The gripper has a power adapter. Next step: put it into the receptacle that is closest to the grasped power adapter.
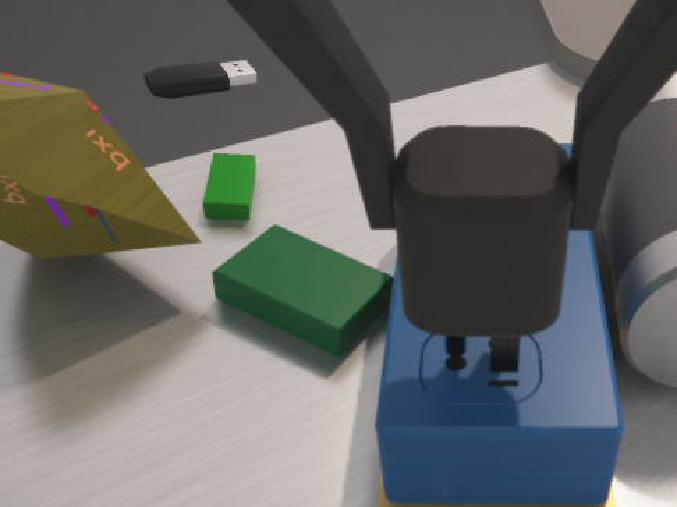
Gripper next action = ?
It's lined up and straight, so guide it straight in.
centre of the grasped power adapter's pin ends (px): (481, 351)
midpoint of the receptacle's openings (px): (480, 363)
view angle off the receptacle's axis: 44.4°
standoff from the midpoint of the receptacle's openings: 4 mm
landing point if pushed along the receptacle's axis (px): (481, 362)
